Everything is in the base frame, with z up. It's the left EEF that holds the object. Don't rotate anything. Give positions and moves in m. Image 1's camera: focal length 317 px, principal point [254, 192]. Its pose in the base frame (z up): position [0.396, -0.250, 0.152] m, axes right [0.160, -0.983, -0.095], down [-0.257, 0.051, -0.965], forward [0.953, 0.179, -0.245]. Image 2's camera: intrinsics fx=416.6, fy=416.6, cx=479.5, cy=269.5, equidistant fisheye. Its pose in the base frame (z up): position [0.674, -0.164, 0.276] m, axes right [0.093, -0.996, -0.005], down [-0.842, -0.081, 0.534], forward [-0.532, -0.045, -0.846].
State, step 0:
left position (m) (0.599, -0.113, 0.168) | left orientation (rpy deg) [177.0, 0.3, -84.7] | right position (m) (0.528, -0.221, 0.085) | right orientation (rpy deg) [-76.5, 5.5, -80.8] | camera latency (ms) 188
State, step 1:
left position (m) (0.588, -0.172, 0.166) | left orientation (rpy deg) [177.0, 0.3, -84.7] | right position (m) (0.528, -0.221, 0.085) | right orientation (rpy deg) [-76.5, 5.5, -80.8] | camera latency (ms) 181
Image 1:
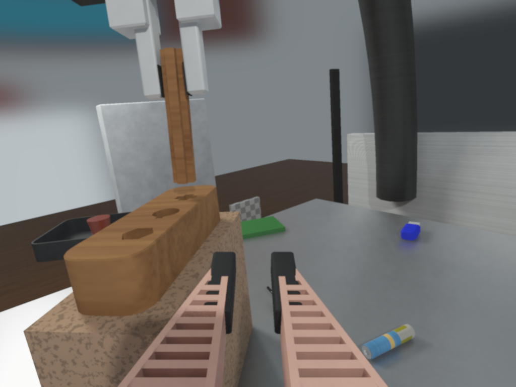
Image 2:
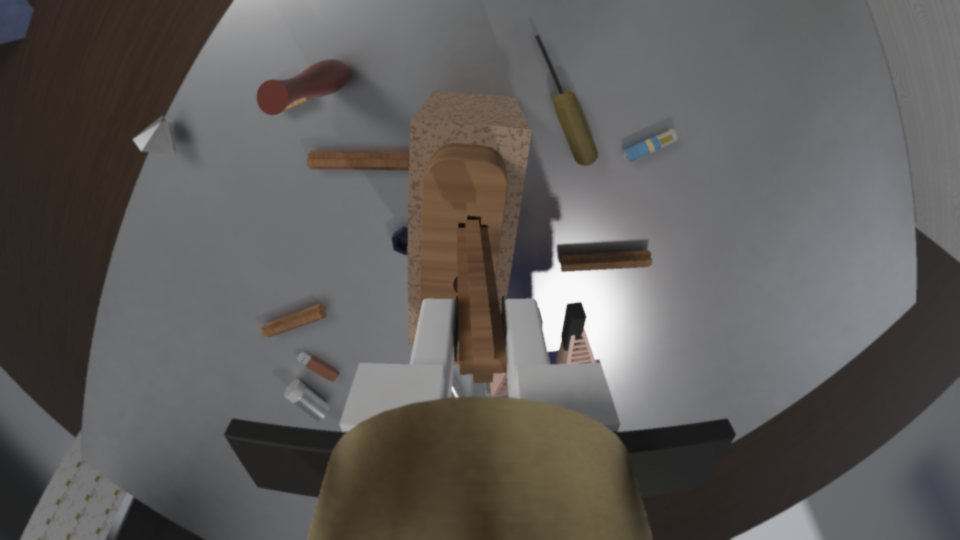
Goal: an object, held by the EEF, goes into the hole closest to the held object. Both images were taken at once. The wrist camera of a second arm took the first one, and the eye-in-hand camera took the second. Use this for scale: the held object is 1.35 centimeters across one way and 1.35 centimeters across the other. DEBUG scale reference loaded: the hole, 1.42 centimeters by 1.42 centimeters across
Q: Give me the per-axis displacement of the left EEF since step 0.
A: (-0.011, -0.059, -0.002)
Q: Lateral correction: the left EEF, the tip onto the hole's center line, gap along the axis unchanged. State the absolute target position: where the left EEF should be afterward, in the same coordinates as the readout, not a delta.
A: (0.585, -0.172, 0.166)
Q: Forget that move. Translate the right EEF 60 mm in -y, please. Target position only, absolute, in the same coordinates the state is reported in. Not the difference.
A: (0.528, -0.281, 0.085)
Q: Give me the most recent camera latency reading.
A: 181 ms
